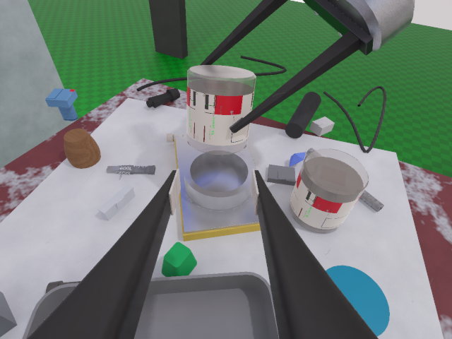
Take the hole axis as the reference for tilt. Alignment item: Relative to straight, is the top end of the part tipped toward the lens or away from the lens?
The top end is tipped 16° away from the lens.

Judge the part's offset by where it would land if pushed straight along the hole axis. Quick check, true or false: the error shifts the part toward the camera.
False

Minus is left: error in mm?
-3.5 mm

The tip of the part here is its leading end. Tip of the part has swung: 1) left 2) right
1

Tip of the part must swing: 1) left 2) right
2
